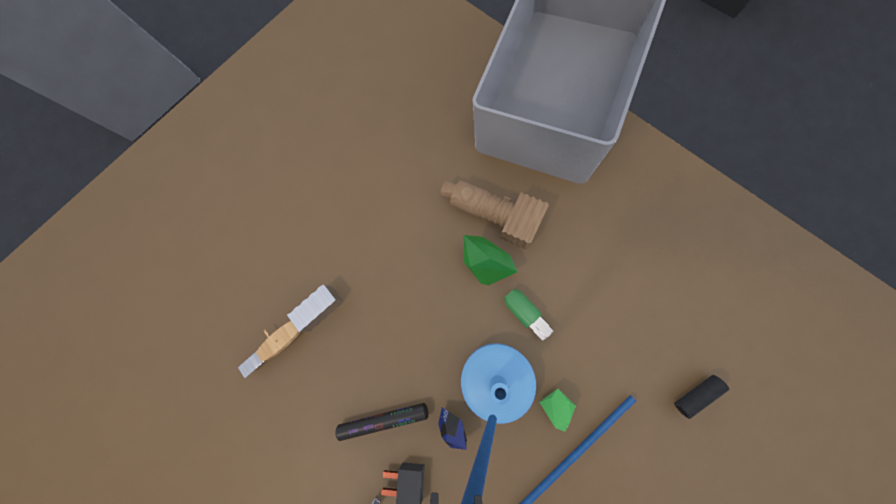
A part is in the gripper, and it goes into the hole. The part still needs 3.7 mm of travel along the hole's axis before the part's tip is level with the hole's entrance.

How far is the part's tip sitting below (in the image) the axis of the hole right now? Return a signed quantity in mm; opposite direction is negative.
+14.2
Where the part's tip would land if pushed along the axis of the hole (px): [492, 417]
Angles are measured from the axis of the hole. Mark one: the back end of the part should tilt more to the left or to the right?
right
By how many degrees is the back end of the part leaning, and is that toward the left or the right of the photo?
4.2°, toward the left.
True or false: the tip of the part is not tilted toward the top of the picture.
True
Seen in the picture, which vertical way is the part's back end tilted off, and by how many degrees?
Up, 4.3°
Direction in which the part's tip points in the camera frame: [0.18, 0.28, 0.94]
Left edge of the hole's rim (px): [494, 393]
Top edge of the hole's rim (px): [500, 387]
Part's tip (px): [492, 419]
